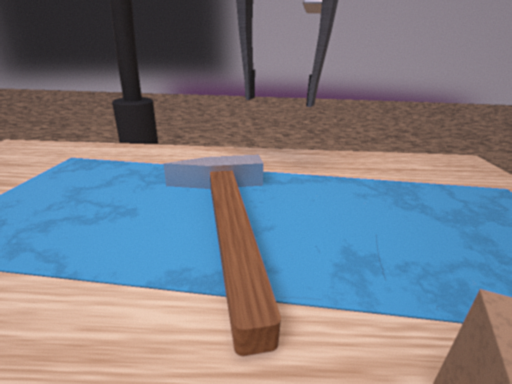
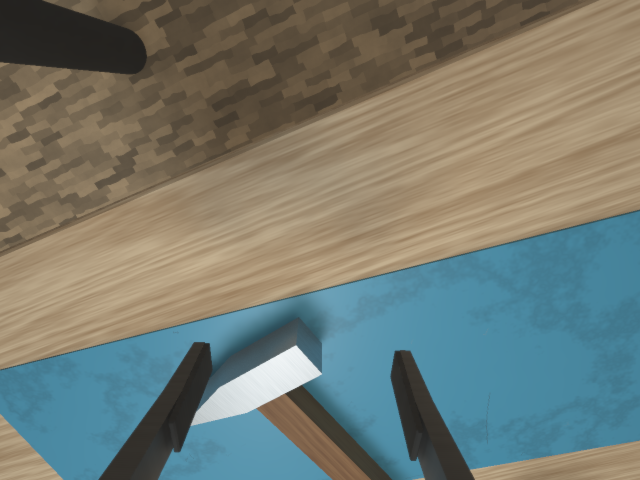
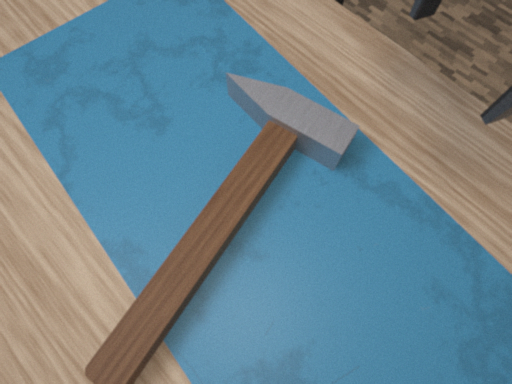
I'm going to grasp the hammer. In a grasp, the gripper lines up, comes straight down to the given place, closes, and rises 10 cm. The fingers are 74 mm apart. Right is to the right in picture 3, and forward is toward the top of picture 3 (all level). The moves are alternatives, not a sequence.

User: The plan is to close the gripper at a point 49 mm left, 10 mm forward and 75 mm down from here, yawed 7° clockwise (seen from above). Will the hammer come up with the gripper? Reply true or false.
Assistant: false

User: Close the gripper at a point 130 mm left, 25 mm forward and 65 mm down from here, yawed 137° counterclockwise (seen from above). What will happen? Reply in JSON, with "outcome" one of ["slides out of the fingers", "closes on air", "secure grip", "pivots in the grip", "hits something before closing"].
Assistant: {"outcome": "pivots in the grip"}

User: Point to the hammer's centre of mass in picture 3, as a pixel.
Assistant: (287, 133)

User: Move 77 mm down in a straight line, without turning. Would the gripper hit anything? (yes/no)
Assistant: no
